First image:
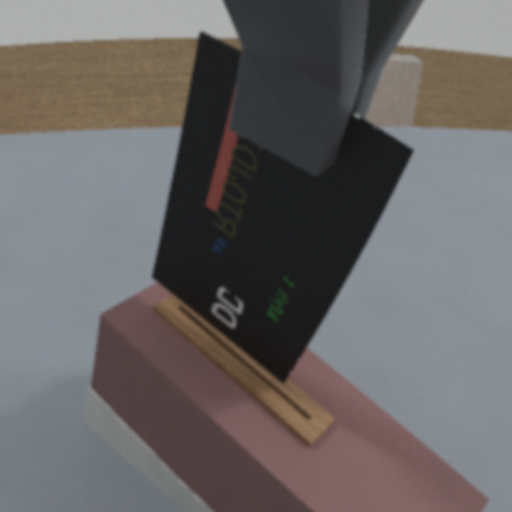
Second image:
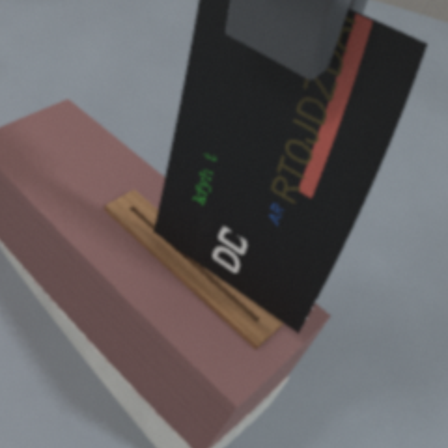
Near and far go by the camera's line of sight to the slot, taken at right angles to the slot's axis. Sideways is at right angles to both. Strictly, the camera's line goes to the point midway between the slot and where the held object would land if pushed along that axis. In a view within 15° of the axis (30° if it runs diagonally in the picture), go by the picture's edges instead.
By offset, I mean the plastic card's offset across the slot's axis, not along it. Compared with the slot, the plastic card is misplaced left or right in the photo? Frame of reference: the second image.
Right
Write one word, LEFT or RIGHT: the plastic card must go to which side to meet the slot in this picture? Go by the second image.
LEFT
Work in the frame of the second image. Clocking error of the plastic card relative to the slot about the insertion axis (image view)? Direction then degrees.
CCW 5 deg
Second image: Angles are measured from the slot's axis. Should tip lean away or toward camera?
away
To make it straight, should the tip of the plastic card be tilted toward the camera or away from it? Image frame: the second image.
The tip should be tilted 6° away from the camera.
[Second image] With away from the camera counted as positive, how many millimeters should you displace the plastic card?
5.7 mm
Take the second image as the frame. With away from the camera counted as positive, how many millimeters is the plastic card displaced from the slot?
-5.7 mm
